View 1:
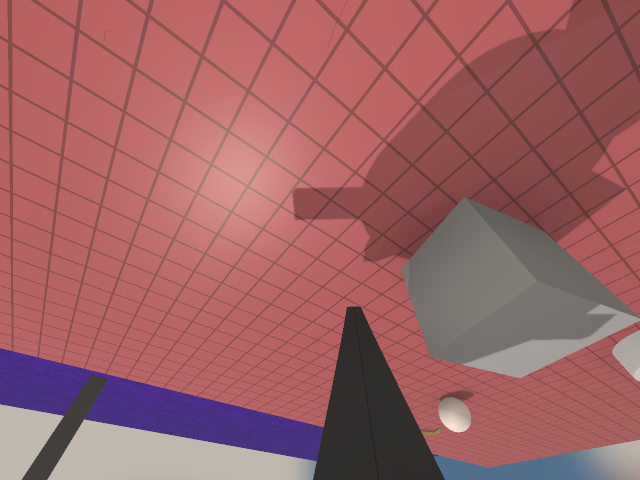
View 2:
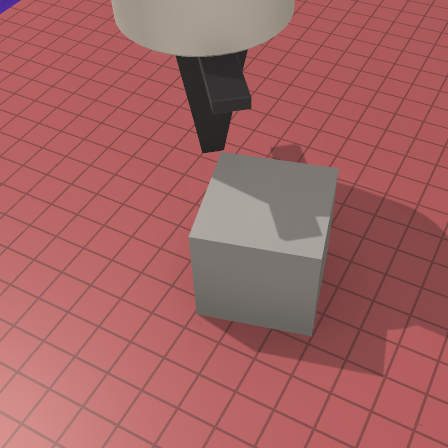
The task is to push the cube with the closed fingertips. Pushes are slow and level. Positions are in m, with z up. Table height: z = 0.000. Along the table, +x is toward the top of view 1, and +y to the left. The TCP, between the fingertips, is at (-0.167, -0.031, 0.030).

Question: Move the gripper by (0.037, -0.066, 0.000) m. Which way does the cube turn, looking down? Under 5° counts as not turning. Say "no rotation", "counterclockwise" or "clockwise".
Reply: clockwise

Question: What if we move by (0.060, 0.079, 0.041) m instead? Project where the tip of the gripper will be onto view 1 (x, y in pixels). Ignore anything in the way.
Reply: (68, 307)

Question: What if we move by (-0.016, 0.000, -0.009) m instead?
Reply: (349, 315)
